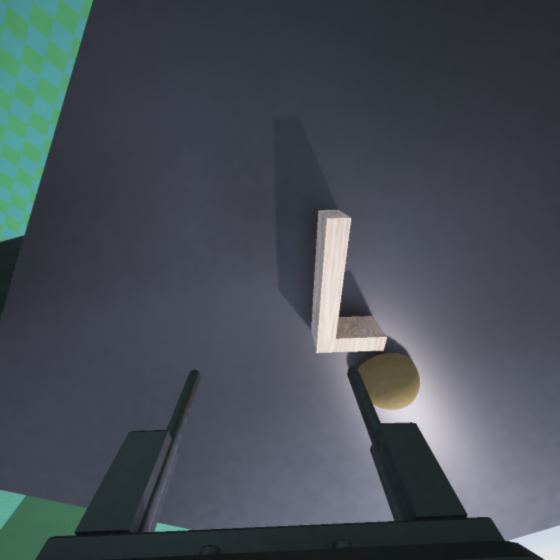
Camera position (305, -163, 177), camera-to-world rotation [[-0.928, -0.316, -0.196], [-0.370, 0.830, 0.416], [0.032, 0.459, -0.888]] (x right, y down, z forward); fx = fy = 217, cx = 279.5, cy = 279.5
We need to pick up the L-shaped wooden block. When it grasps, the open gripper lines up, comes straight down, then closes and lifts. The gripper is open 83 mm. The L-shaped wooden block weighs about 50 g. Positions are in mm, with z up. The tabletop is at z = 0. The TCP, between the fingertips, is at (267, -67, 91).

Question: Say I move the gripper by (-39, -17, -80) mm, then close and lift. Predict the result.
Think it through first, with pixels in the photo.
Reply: Open fingertips: (274, 295) and (366, 294)
Their height above the table: 11 mm
Way in: clear.
The fingers overlap it by 20 mm from their tips.
Width at the pads: 15 mm
Once gripped, the pads press on it head-on.
Weight: about 50 g
Center of mass: (335, 300), 9 mm horizontally from the middle of where it's gripped
The pads can hold that.
Answer: It's held firmly, and lifts cleanly.

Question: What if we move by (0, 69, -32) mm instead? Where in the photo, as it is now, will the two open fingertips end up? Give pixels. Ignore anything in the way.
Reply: (193, 395) and (294, 393)

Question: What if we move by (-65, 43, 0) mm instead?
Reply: (279, 435) and (395, 431)

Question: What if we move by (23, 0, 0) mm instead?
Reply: (158, 364) and (311, 360)

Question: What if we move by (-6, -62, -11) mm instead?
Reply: (247, 277) and (412, 275)

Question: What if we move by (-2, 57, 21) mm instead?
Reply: (171, 468) and (312, 463)

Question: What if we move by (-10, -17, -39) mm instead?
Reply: (236, 314) and (353, 312)
